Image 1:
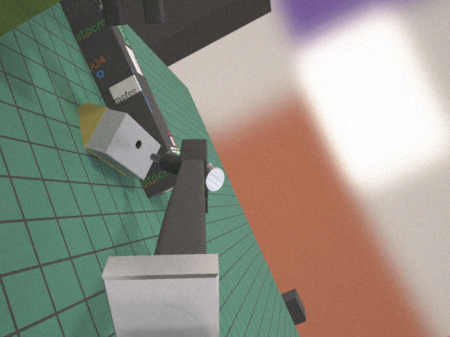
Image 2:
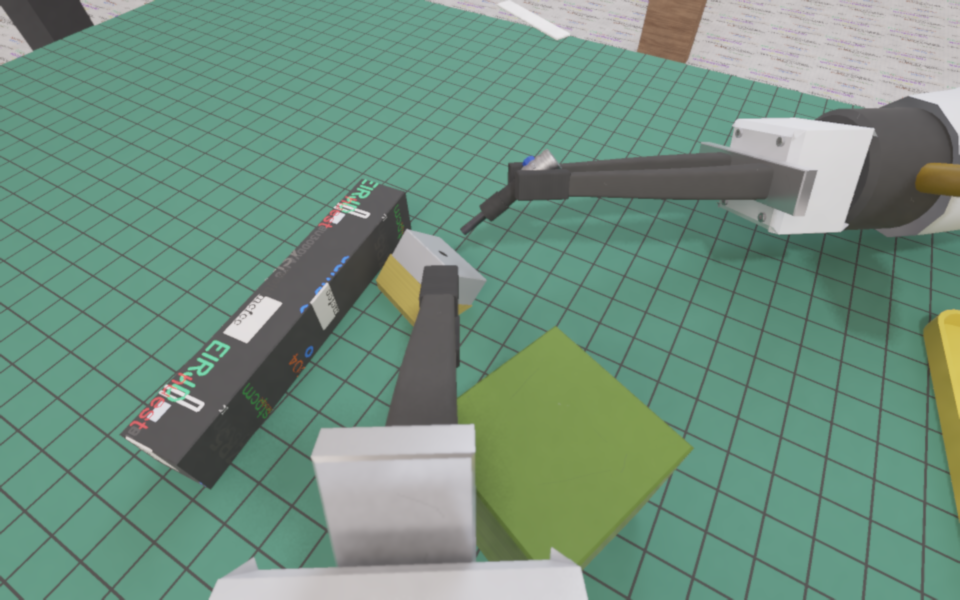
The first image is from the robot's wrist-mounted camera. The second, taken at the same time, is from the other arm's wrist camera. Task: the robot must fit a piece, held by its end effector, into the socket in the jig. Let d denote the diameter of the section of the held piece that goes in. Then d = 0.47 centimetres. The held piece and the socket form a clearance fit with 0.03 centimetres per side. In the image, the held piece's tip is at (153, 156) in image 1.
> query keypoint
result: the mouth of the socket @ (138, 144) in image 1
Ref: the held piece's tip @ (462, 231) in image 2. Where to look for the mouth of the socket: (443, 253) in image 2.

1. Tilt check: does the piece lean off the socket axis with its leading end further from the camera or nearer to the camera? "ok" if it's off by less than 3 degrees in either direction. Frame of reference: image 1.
Further

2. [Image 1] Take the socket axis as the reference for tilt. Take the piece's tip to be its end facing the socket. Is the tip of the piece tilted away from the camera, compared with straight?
Yes

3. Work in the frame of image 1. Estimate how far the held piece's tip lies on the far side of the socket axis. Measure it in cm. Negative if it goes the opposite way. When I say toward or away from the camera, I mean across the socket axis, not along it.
-0.1
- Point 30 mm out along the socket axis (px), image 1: (176, 154)
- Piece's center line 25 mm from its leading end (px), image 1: (176, 165)
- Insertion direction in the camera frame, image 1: [-0.87, -0.24, 0.43]
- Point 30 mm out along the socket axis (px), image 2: (472, 204)
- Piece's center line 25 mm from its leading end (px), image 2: (499, 202)
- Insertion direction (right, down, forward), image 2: [-0.52, 0.79, 0.32]
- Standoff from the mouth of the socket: 1.5 cm
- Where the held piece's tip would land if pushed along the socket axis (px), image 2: (449, 254)
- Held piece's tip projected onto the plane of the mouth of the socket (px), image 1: (135, 151)
